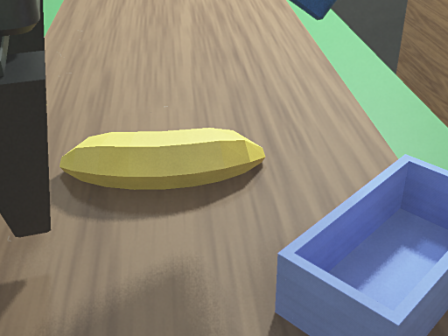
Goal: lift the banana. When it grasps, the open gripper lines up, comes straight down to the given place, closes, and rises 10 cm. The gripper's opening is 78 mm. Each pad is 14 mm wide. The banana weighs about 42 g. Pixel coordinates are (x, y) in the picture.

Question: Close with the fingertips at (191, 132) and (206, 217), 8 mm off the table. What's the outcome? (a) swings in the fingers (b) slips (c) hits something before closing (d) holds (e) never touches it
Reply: d
